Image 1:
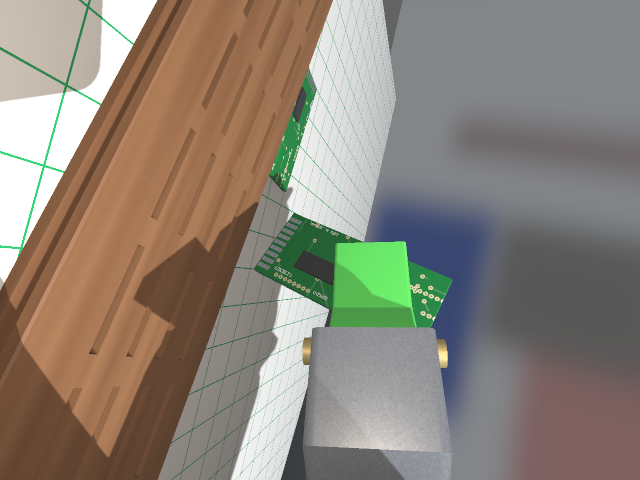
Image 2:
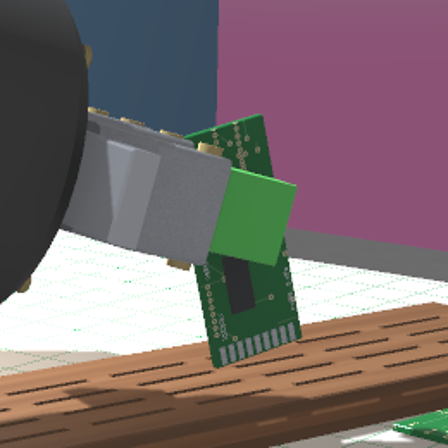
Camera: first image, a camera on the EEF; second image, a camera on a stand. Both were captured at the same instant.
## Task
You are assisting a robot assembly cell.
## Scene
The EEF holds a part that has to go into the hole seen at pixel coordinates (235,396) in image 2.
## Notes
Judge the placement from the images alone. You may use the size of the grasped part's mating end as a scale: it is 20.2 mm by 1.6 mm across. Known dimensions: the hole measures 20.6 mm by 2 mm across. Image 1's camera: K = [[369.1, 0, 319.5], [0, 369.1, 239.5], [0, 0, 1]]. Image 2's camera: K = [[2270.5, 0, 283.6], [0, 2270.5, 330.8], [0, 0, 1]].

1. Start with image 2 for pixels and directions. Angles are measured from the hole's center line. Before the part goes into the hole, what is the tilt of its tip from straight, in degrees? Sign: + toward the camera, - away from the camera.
-5.6°

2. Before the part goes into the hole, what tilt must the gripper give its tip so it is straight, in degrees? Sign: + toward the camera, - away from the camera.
+5.6°

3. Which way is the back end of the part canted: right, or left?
It's canted left.

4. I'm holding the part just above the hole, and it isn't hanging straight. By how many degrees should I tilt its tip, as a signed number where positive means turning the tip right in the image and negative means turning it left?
-11.3°

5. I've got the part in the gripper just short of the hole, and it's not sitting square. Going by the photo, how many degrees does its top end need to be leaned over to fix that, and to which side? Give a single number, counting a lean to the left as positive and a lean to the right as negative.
-11.3°

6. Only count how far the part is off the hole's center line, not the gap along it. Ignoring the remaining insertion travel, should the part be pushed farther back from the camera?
Yes.

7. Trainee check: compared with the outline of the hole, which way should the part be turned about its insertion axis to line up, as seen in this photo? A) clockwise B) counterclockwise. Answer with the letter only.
B

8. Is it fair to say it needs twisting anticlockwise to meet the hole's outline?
Yes

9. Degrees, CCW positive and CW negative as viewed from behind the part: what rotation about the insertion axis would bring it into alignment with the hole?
11.2°

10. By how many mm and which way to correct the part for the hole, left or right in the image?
4.4 mm left

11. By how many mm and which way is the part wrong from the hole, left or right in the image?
4.4 mm right

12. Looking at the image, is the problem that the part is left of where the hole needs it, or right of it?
It's right of it.
